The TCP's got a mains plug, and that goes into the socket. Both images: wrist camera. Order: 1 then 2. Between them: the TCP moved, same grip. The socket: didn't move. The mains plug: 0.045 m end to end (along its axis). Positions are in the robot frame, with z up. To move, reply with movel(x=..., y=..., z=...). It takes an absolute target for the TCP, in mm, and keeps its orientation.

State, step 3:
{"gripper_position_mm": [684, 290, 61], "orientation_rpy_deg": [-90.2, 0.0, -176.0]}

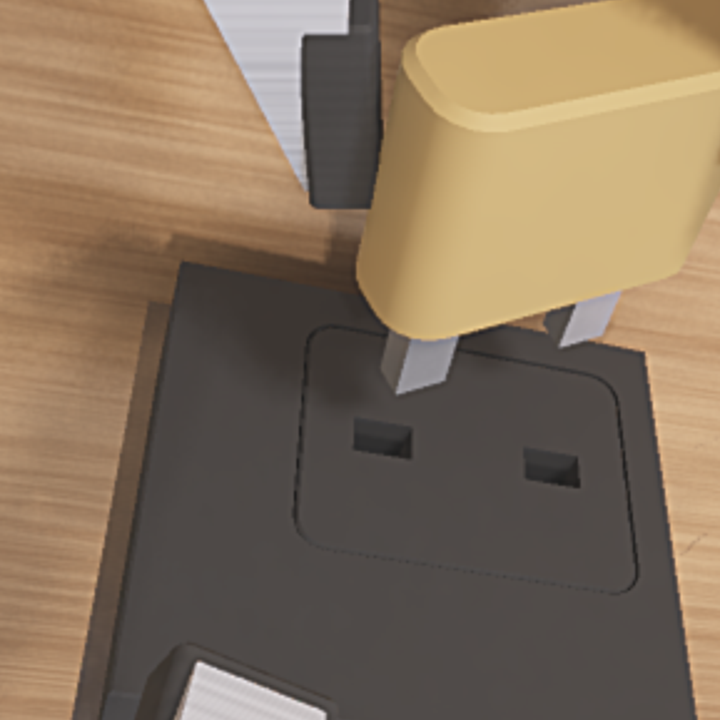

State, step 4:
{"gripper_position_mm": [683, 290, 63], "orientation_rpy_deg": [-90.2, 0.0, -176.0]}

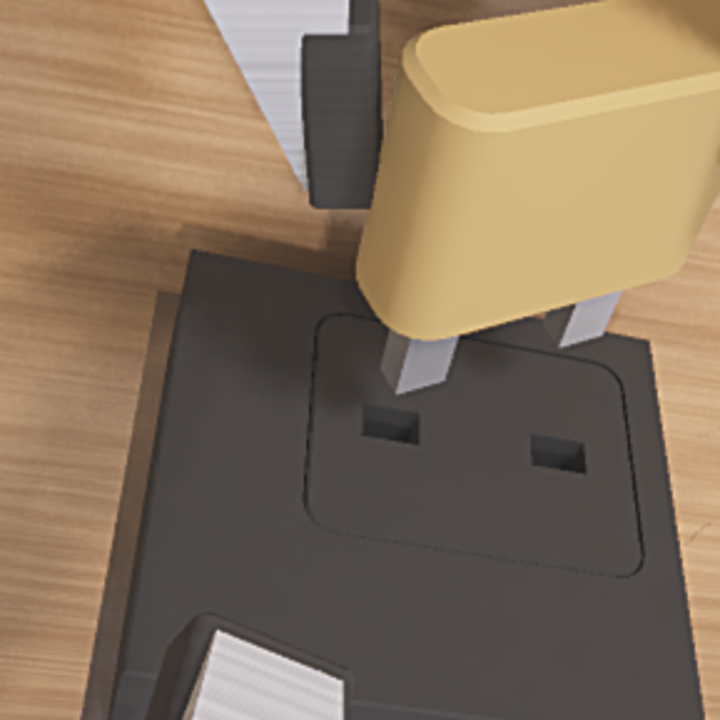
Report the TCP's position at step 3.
[684, 290, 61]

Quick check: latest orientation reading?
[-90.2, 0.0, -176.0]

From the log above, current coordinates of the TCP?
[683, 290, 63]

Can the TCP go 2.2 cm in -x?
movel(x=661, y=290, z=63)
